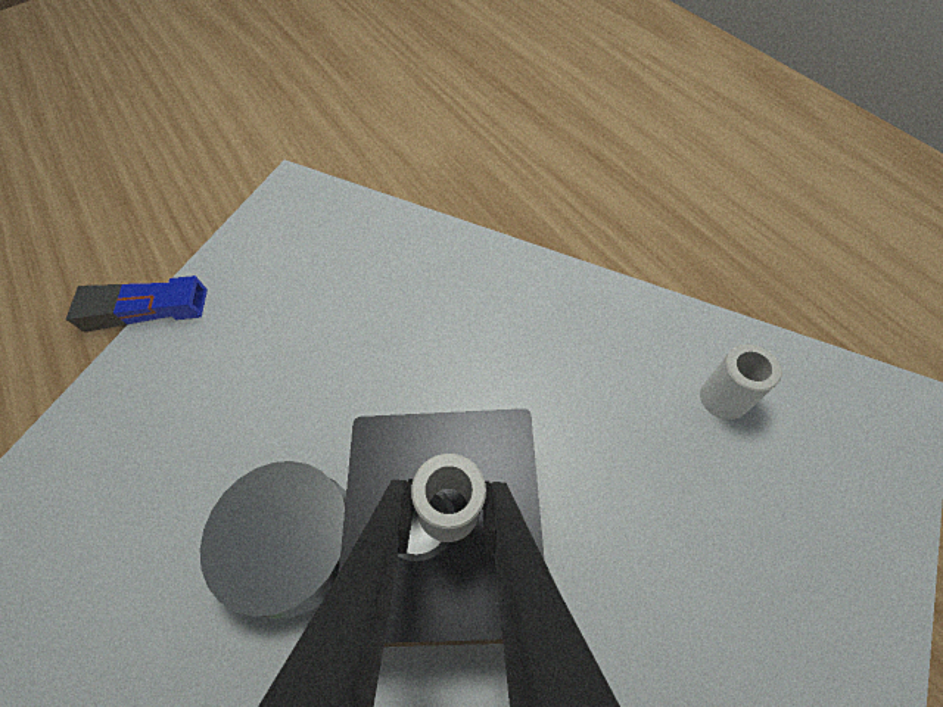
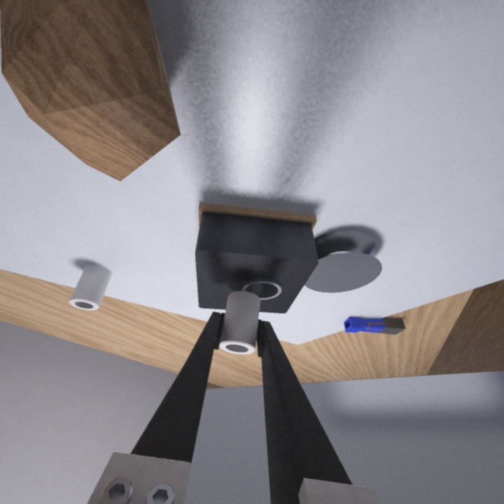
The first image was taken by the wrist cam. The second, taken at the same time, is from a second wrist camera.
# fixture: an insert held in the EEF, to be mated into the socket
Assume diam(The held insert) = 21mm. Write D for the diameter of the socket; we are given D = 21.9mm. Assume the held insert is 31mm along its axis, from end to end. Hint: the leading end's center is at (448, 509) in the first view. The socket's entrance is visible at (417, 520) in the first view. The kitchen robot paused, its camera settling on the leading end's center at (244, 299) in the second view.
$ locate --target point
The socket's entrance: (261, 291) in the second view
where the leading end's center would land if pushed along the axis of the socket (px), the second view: (244, 291)
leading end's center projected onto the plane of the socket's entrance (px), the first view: (450, 512)

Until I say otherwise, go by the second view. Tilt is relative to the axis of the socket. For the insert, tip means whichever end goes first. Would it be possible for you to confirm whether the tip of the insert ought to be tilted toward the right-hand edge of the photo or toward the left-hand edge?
It ought to be tilted toward the left-hand edge.

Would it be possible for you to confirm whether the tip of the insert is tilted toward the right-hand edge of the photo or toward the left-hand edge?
It is tilted toward the right-hand edge.

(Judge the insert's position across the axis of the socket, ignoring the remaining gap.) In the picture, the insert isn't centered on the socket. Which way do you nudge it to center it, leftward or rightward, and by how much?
Rightward, 11.4 mm

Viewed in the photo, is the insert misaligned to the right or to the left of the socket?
Left
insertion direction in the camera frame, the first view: [0.06, 0.48, 0.87]
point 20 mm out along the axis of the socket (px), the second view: (262, 320)
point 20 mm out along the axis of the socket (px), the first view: (407, 508)

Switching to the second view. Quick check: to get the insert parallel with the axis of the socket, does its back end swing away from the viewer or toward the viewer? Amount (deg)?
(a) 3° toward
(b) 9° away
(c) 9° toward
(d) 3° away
d

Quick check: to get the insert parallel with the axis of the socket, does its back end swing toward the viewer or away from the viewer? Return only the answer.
away
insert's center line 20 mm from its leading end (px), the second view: (239, 329)
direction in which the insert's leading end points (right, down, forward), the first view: [-0.05, 0.45, 0.89]
